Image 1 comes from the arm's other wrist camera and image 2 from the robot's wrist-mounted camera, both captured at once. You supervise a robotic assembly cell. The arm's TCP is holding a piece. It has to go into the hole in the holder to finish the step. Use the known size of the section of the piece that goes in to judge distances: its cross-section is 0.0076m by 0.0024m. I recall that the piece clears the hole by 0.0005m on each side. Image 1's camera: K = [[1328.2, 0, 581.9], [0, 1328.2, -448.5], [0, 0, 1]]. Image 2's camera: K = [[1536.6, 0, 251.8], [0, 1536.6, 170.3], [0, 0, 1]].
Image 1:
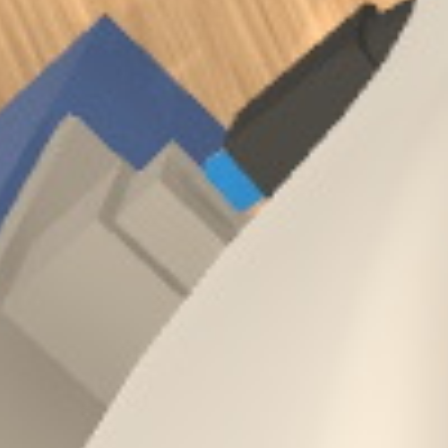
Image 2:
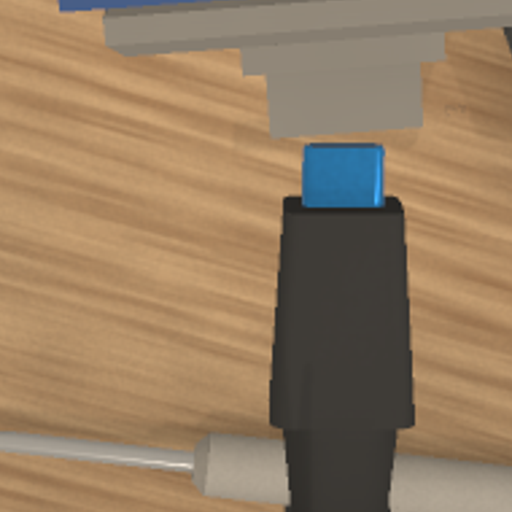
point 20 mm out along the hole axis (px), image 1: [334, 81]
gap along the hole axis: 2 mm
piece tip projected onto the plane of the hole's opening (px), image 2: [342, 120]
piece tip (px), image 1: [223, 187]

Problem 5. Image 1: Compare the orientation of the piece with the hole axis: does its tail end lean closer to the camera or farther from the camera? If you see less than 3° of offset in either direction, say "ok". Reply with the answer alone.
closer

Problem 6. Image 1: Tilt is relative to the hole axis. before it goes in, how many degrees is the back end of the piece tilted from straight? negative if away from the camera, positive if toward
+6°
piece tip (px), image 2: [343, 145]
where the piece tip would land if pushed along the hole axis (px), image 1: [208, 202]

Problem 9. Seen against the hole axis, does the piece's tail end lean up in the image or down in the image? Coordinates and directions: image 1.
down
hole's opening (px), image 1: [207, 199]
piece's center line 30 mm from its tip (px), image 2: [339, 449]
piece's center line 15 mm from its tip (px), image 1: [323, 115]
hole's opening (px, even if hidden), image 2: [343, 118]
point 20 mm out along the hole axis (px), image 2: [355, 314]
